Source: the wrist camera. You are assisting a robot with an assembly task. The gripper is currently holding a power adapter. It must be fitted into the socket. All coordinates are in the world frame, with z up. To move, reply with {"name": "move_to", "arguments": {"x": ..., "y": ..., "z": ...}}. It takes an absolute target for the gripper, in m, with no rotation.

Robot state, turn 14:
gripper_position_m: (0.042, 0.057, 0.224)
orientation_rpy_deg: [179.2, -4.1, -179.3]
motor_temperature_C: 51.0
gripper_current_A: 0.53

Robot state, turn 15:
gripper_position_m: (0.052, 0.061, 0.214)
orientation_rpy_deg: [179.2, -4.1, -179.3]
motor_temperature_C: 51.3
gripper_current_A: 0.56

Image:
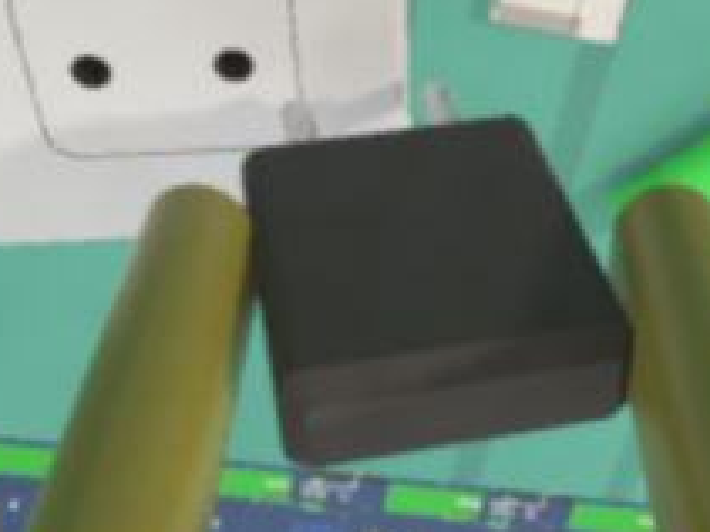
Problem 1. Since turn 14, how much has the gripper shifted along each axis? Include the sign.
(0.010, 0.004, -0.010)
